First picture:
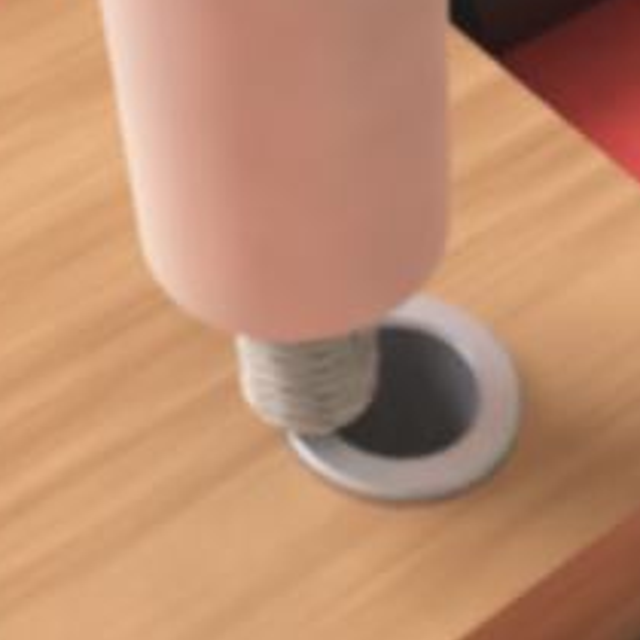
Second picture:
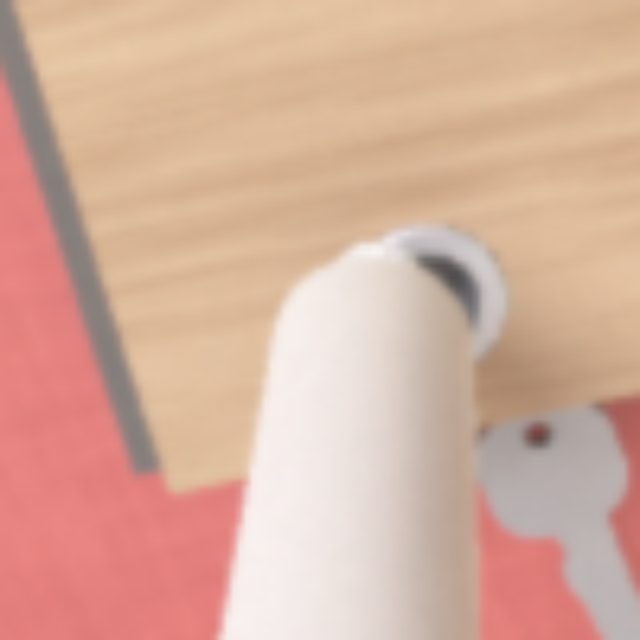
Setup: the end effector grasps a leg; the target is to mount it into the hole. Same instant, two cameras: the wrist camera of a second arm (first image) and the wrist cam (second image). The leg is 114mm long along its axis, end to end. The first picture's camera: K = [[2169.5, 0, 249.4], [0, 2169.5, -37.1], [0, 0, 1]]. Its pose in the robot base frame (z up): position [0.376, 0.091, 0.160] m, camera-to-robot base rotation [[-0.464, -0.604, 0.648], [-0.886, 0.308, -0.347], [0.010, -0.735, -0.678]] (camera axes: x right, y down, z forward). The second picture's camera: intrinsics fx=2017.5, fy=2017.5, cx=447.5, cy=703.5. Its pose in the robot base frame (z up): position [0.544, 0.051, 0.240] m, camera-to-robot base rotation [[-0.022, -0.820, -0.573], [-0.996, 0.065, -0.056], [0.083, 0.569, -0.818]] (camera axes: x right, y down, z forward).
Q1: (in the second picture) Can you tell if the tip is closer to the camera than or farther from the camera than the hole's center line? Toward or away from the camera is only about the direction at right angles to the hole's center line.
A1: Closer
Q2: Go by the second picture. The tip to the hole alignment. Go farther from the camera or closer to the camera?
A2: Farther
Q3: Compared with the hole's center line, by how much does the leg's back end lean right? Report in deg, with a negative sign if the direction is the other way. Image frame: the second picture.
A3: -4.6
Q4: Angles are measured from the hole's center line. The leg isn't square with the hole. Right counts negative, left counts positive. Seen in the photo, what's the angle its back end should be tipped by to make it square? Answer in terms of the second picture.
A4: -4.6°
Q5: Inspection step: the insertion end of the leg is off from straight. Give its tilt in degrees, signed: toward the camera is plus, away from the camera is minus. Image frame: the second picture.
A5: -1.7°
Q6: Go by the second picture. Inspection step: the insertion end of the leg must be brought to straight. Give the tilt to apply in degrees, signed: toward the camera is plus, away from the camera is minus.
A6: 1.7°
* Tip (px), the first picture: (310, 378)
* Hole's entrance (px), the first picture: (398, 387)
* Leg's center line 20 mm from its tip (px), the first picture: (293, 197)
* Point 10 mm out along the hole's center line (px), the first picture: (406, 298)
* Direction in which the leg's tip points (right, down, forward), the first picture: [0.07, 0.72, 0.69]
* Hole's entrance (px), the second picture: (428, 305)
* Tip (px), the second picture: (378, 282)
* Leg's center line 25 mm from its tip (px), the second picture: (371, 379)
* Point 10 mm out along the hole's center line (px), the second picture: (435, 343)
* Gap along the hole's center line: 1 mm
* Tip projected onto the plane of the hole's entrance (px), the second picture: (378, 280)
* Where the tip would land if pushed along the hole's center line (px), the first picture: (309, 382)
